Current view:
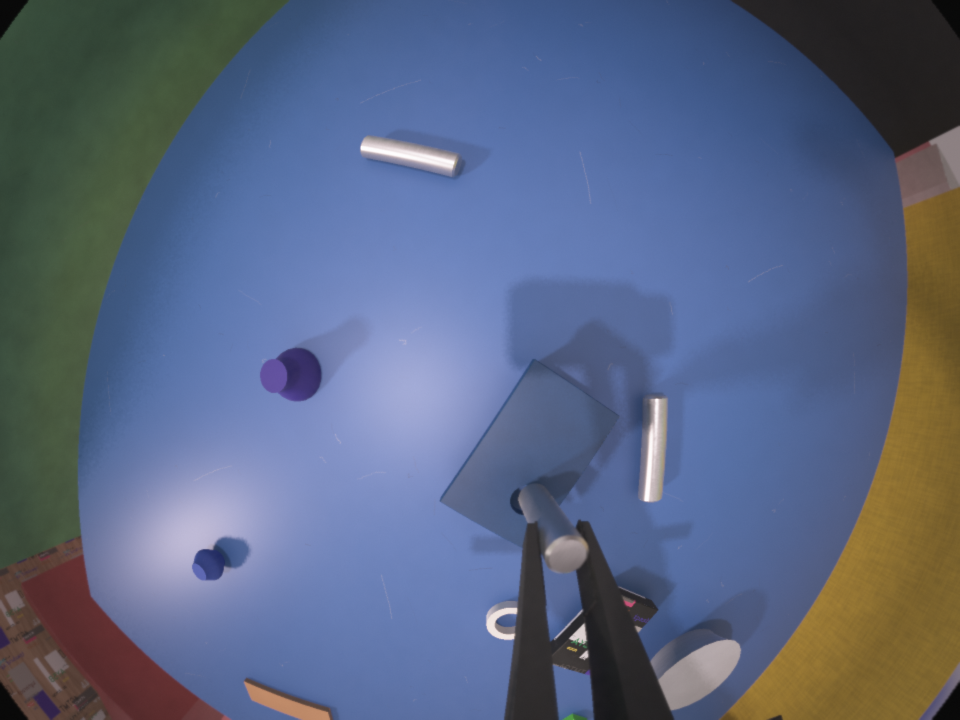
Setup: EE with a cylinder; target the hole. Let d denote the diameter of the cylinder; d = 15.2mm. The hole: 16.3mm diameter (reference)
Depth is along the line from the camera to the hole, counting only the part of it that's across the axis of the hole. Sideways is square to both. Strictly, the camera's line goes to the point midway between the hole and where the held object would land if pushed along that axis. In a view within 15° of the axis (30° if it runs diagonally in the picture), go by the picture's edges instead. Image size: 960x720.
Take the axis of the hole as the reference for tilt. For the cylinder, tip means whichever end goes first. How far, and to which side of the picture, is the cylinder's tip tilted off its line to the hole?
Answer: 3° to the left

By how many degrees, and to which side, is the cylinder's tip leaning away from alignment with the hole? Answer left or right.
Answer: 3 degrees, left

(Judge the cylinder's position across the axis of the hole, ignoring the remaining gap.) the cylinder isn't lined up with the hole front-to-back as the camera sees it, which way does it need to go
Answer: back, away from the camera

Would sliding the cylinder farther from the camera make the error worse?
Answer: No

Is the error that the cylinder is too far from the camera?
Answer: No

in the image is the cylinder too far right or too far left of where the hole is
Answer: too far right

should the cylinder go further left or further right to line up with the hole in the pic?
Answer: further left

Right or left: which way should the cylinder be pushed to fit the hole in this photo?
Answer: It should be pushed to the left.
